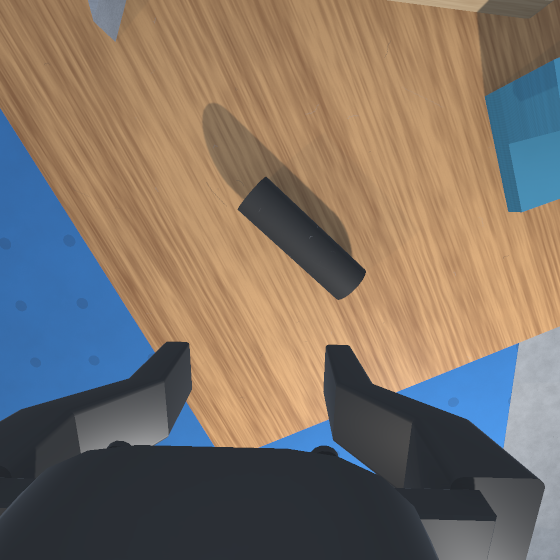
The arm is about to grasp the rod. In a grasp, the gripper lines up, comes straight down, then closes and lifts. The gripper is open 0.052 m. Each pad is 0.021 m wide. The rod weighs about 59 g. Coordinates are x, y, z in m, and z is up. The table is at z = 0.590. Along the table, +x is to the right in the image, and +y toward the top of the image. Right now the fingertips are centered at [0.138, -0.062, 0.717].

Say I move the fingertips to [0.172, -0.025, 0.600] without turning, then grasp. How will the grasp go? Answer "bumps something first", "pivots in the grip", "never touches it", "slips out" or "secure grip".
bumps something first

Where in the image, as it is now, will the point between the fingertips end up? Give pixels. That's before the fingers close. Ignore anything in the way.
[317, 239]

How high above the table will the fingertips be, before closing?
0.010 m
